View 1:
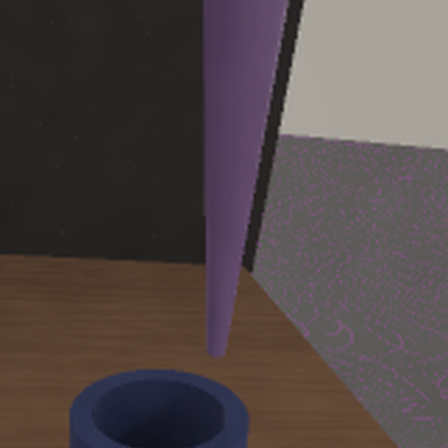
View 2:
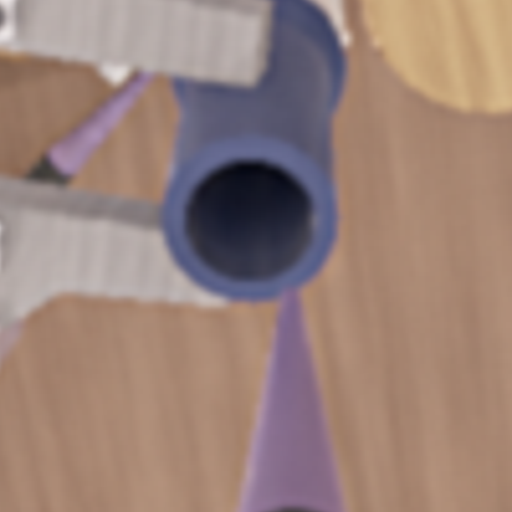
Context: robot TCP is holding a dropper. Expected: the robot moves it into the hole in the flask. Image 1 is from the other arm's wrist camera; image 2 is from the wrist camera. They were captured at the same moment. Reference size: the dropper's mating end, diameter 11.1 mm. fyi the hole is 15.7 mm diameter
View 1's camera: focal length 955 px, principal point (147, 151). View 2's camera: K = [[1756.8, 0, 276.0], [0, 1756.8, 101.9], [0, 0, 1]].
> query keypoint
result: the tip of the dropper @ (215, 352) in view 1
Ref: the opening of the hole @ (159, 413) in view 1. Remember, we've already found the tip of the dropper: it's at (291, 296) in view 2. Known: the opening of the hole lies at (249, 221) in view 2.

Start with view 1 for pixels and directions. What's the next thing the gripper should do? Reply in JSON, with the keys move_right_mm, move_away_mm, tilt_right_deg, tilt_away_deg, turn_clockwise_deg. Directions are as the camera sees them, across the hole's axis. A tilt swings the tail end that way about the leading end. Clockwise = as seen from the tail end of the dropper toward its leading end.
{"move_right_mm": -6.5, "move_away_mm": -6.0, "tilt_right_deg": -2, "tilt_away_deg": 0, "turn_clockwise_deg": 0}
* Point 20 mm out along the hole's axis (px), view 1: (163, 252)
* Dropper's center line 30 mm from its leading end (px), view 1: (236, 110)
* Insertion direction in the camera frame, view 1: [-0.02, 0.96, 0.27]
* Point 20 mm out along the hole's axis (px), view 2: (246, 289)
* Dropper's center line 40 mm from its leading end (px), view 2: (292, 480)
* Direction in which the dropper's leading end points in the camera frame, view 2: [0.01, -0.33, 0.94]
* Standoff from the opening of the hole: 4.9 mm
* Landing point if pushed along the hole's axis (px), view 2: (291, 279)
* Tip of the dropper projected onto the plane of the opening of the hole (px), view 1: (214, 389)

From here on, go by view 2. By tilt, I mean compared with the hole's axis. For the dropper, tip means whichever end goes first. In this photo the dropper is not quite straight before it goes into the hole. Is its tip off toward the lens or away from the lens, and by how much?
Toward the lens, 2.1°

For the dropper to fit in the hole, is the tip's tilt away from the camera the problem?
No
